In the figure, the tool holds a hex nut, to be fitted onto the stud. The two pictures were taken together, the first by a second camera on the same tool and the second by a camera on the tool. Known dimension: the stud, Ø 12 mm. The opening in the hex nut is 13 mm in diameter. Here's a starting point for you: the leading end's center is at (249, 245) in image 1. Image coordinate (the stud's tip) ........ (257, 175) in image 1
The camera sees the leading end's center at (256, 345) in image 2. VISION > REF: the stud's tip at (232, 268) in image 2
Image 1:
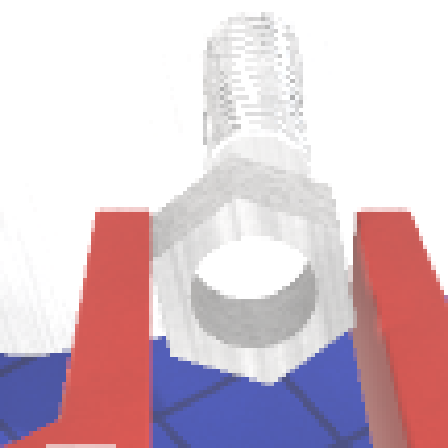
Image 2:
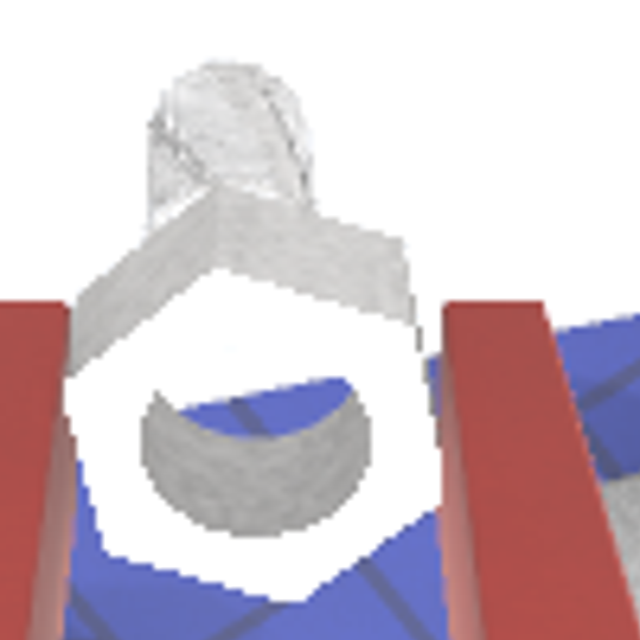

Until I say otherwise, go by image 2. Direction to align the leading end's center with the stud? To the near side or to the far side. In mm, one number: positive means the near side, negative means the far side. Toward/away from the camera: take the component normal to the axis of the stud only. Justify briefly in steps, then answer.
Image 2: leading end at (256, 345), stud at (232, 268)
Image 1: leading end at (249, 245), stud at (257, 175)
Let g be the gap along the axis, d the offset away from image 2's camera, and s the offset to the right in image 2
s ≈ 1.2 mm
In image 2 it looks 4.5 mm out along the axis: 0.36 g + 0.93 d - 0.01 s = 4.5
In image 1 it looks 7.4 mm out along the axis: 0.57 g - 0.82 d - 0.03 s = 7.4
Solving: g = 12.9 mm, d = -0.1 mm
So: -0.1

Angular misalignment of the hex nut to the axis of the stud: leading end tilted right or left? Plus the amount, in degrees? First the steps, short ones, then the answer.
Leading end at (256, 345)
10 mm back along its center line: (256, 440)
If it were straight, that would be at (260, 417)
The difference has a component of 5.2 px left
At about 18.3 px/mm, that's 5.2 / 18.3 = 0.3 mm
Its back end leans asin(0.3 / 10) = 2° that way, so its leading end points right
So: Right, 2°

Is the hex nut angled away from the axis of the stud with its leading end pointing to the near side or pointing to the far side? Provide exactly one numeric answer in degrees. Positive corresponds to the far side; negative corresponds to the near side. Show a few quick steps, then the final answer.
Leading end at (256, 345)
10 mm back along its center line: (256, 440)
If it were straight, that would be at (260, 417)
The difference has a component of 24.2 px to the far side
At about 16.65 px/mm, that's 24.2 / 16.65 = 1.5 mm
Its back end leans asin(1.5 / 10) = 9° that way, so its leading end points to the near side
So: -9
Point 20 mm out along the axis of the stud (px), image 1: (262, 286)
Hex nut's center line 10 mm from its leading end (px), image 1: (253, 293)
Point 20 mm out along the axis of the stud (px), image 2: (237, 398)
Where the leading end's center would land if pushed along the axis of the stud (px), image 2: (251, 265)
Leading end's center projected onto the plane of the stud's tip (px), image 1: (246, 176)
